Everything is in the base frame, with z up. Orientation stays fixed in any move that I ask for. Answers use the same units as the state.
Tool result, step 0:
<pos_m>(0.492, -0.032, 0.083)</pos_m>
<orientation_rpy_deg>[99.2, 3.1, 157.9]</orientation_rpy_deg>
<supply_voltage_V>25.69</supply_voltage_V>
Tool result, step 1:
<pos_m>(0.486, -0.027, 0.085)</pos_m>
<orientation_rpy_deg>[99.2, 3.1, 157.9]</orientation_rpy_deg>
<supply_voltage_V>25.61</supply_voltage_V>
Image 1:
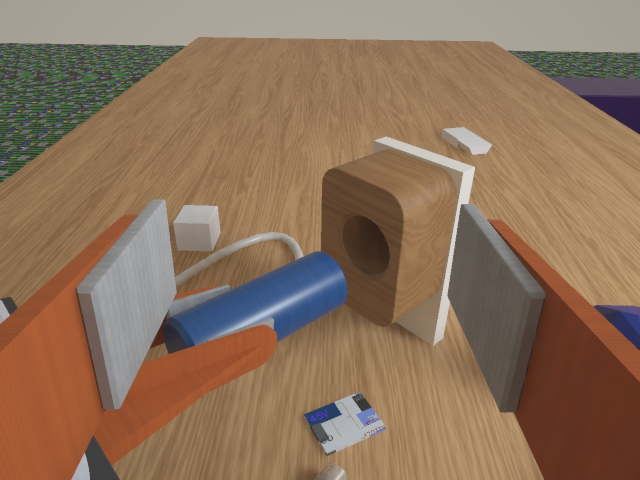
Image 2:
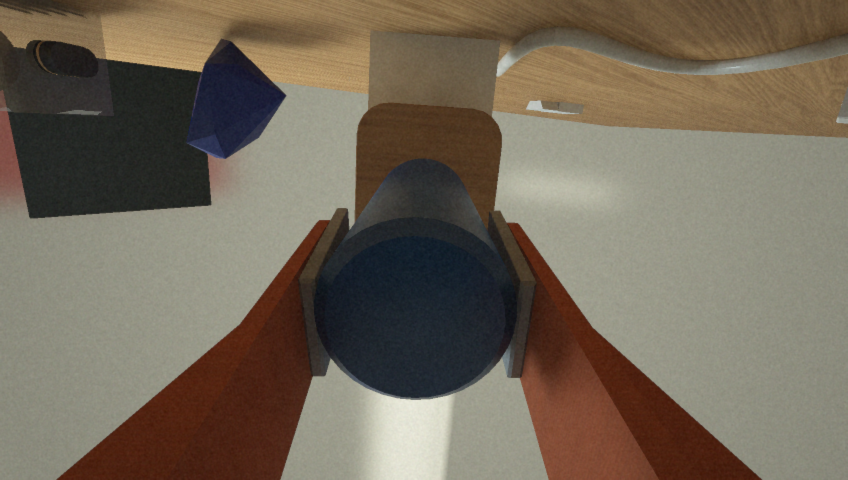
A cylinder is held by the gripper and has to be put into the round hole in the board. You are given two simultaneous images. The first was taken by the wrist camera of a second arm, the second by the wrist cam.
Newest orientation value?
[99.2, 3.1, 157.9]
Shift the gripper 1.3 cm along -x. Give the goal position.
(0.473, -0.027, 0.085)
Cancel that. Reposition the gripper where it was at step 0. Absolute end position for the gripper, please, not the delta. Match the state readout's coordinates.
(0.492, -0.032, 0.083)
